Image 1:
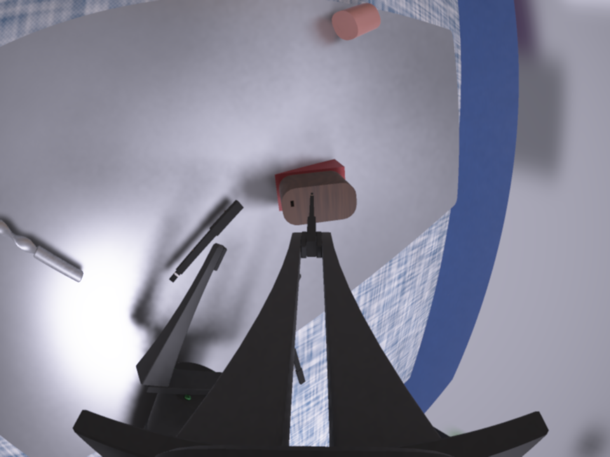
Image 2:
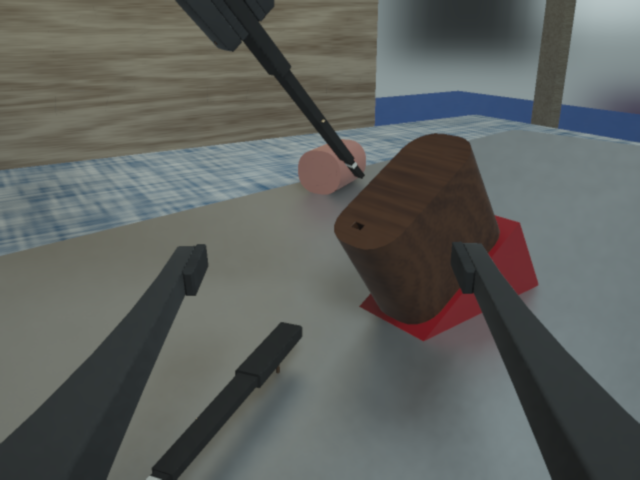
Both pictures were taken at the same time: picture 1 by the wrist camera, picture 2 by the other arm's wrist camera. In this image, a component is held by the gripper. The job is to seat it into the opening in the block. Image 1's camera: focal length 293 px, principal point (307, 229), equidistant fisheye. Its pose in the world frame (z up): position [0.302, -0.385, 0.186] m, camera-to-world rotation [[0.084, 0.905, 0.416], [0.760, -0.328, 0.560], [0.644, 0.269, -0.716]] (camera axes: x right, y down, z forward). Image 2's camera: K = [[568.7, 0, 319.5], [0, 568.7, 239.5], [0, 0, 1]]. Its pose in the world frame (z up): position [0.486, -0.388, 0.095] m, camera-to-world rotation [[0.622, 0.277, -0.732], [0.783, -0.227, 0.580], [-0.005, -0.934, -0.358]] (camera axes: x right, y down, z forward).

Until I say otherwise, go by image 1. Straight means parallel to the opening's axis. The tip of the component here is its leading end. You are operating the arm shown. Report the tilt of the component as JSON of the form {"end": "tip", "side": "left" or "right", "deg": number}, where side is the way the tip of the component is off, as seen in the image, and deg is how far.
{"end": "tip", "side": "right", "deg": 9}

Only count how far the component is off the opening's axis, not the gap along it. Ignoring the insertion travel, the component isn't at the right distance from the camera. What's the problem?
It's too close to the camera.

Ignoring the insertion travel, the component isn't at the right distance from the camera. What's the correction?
Move it farther from the camera.
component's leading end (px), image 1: (312, 195)
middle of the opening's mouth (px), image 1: (292, 203)
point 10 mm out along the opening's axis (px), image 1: (293, 208)
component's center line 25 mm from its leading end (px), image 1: (311, 209)
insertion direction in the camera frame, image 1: [-0.14, -0.40, 0.90]
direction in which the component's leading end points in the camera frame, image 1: [0.02, -0.42, 0.91]
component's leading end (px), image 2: (359, 175)
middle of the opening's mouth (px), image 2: (357, 225)
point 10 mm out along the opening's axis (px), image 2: (344, 202)
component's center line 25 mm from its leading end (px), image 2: (318, 120)
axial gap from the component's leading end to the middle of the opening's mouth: 7.6 mm
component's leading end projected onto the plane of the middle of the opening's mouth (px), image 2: (369, 193)
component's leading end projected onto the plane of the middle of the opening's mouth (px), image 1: (310, 191)
